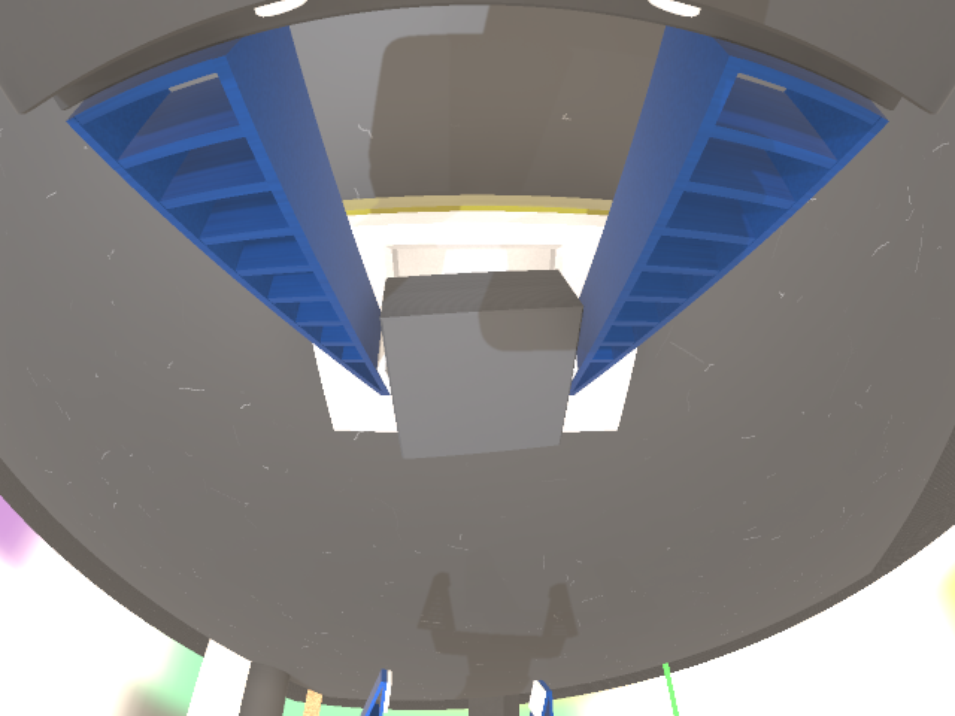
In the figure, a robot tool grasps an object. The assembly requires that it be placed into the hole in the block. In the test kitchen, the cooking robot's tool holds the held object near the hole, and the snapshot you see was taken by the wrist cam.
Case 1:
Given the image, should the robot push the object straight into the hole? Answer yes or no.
No. Tilt the object's tail end 7.1° to the left and 3.0° toward the viewer, pivoting on its leading end. Move the object 1 mm toward the viewer. Then guide it straight in.

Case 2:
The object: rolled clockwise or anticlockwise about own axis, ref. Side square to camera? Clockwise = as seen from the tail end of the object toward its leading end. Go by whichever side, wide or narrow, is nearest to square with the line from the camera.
clockwise

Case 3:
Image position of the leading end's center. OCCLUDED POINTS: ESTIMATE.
(473, 344)

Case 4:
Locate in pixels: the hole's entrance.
(473, 324)

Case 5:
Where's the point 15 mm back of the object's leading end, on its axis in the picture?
(480, 375)

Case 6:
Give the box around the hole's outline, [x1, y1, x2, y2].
[390, 251, 557, 386]

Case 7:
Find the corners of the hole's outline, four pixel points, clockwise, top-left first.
(390, 251), (557, 251), (544, 386), (404, 386)

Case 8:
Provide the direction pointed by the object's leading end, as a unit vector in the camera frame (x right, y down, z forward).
[-0.12, -0.58, 0.81]

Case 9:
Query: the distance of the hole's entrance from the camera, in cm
13.4 cm

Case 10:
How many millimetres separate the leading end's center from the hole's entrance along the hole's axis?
11 mm

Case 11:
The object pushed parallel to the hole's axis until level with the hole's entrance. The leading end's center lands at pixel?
(473, 326)

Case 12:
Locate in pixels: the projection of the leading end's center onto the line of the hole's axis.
(473, 341)

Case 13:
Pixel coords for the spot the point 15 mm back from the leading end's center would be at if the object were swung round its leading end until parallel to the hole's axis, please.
(473, 373)

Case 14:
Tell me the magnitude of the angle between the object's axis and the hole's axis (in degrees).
7.7
